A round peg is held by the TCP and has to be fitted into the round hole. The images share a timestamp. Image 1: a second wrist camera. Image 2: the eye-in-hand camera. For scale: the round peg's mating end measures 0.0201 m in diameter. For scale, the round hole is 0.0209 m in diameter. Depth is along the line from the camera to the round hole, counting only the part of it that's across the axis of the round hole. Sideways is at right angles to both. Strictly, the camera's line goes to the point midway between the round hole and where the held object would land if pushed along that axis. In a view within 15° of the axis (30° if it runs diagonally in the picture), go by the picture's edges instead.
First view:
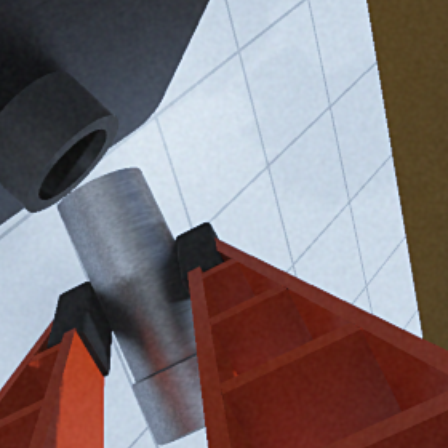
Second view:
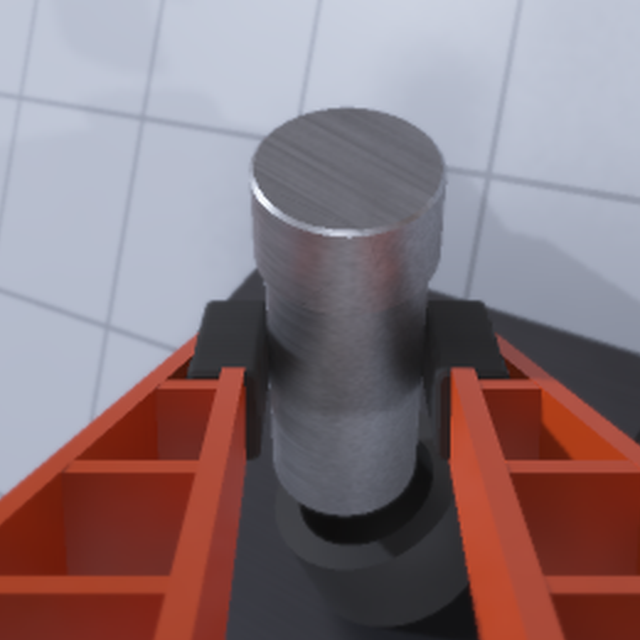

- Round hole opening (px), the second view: (365, 484)
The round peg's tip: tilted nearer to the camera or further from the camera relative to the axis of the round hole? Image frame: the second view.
Further
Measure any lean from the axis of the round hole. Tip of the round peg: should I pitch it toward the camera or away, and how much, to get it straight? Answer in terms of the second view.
Toward, 11°
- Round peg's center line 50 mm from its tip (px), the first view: (199, 404)
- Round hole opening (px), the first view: (73, 165)
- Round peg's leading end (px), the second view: (344, 455)
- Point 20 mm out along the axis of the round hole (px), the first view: (137, 226)
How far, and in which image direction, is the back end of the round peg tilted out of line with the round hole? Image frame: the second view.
18° to the right
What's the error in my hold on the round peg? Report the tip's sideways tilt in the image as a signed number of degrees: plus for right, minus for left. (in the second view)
-18°
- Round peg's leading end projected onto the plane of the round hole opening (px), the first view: (72, 163)
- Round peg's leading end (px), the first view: (99, 190)
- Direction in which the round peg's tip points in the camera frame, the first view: [-0.42, -0.88, 0.21]
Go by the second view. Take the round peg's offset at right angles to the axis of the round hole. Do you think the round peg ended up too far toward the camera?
Yes
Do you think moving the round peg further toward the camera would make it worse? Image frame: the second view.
Yes
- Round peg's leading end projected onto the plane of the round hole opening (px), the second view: (364, 491)
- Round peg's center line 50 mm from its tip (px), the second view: (347, 190)
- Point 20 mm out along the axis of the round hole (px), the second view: (316, 397)
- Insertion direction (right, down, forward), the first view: [-0.71, -0.67, 0.21]
